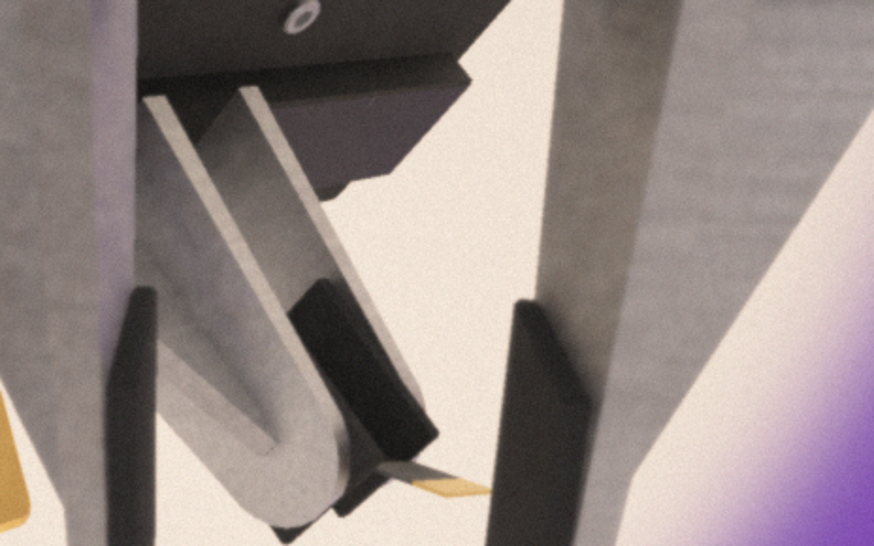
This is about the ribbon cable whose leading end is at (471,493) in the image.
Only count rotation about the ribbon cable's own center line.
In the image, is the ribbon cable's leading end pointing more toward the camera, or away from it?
toward
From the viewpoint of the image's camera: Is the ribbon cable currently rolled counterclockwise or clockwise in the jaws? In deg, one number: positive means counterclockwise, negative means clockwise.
-14.4
